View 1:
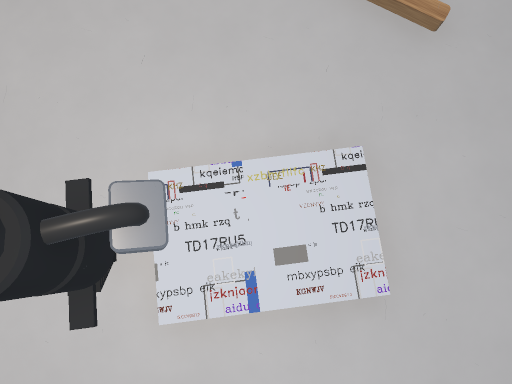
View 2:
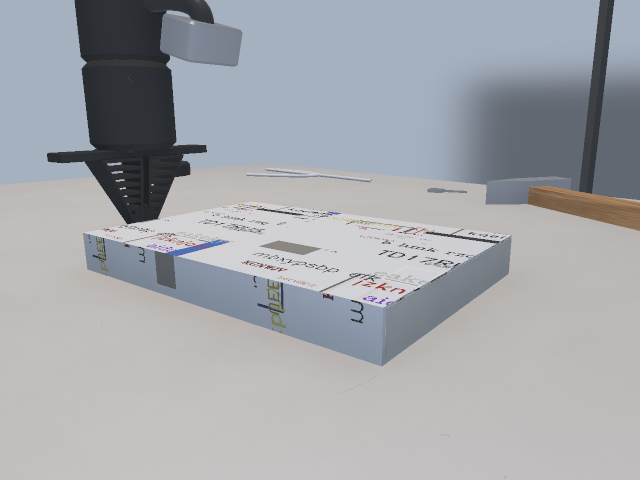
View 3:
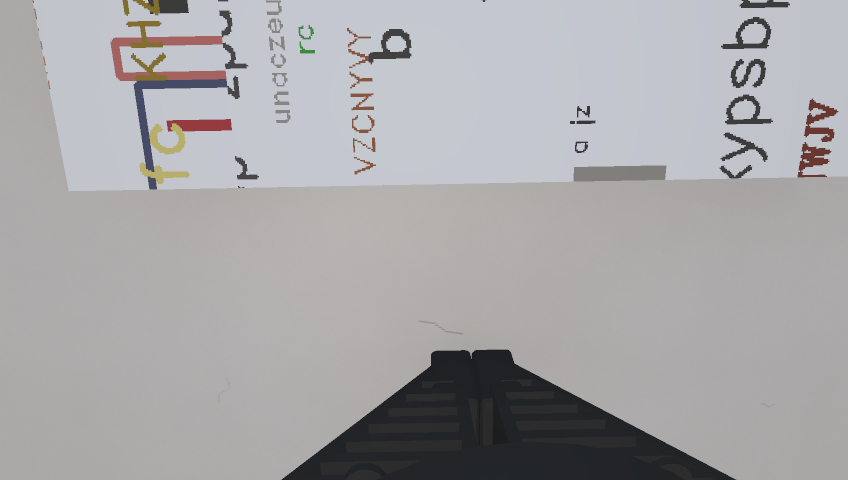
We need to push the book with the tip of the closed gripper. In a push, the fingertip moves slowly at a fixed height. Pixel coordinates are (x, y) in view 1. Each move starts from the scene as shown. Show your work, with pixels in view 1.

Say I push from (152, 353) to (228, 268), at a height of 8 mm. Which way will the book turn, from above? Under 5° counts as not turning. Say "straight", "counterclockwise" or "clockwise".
Center of mass: (264, 232)
Looking along the push, its line passes 3 mm left of the center of mass.
The fingertip meets that side 49° from head-on, so it slides along it, and the force ends up left of the center of mass.
That turns it clockwise.
Answer: clockwise

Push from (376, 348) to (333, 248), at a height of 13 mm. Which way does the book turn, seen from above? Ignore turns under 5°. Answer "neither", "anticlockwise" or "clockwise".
Center of mass: (264, 232)
Looking along the push, its line passes 54 mm right of the center of mass.
Pushing on the right turns it counterclockwise.
Answer: anticlockwise

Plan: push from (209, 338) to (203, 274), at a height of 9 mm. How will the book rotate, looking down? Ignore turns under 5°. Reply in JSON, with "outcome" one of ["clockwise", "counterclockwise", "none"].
Center of mass: (264, 232)
Looking along the push, its line passes 63 mm left of the center of mass.
Pushing on the left turns it clockwise.
Answer: {"outcome": "clockwise"}
